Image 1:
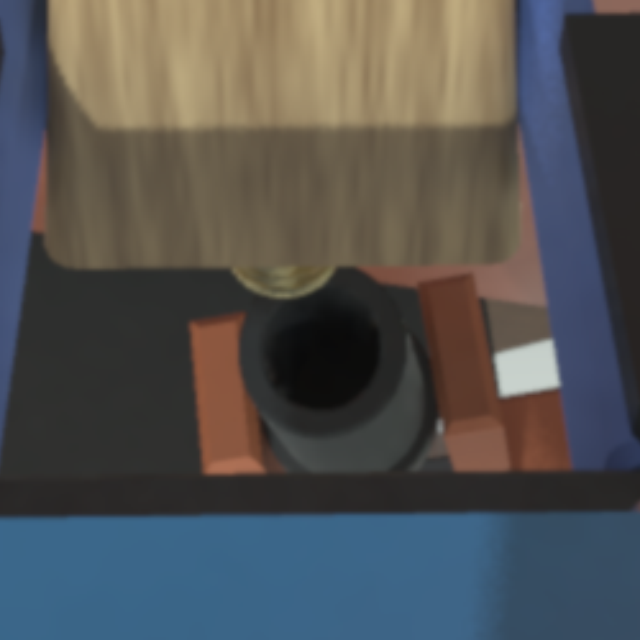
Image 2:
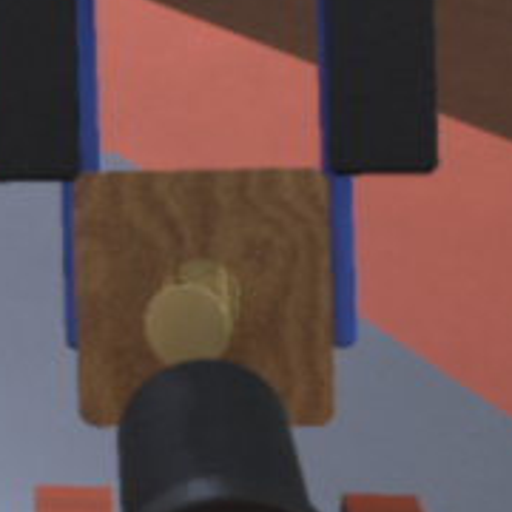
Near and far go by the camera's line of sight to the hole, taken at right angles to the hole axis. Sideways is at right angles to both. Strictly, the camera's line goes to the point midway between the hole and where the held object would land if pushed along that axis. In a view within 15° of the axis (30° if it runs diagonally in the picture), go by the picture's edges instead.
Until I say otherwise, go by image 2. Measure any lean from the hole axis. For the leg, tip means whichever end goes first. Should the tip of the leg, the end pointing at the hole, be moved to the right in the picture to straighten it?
Yes
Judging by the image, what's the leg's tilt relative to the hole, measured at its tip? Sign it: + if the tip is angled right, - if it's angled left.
-6.5°
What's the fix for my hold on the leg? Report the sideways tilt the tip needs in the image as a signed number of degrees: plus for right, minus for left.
6.5°
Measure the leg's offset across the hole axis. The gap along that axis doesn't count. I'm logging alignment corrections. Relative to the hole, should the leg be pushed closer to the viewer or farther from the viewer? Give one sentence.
It should be pushed closer to the viewer.
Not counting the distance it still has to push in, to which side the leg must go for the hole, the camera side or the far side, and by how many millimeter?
To the camera side, 1.7 mm.
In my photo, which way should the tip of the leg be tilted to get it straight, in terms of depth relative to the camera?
Away from the camera
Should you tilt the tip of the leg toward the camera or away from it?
away
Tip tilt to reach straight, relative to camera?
18.1° away from the camera.
